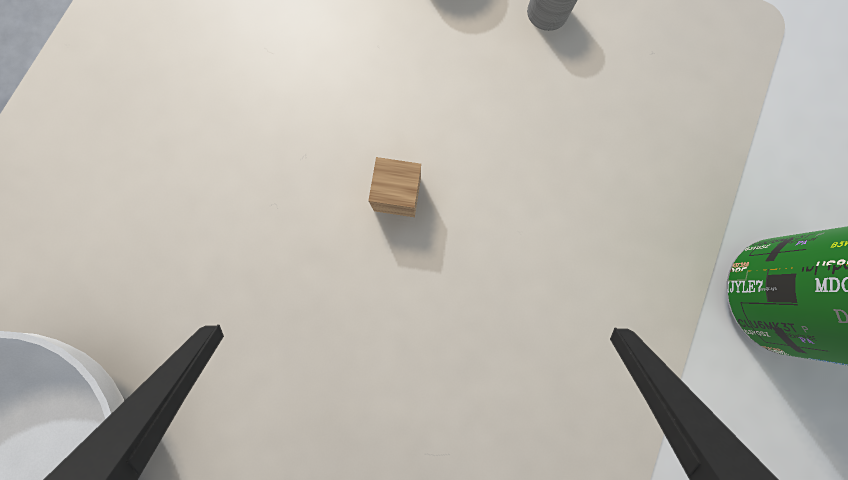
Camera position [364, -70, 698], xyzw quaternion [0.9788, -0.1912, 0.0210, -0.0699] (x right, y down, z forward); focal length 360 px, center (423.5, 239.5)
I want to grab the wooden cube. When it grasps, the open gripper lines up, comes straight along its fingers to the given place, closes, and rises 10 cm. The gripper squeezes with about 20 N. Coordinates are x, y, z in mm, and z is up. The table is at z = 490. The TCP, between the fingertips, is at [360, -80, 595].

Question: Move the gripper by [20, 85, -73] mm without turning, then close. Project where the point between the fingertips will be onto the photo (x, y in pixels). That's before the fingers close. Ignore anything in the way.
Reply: [392, 145]

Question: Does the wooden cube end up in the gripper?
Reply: No
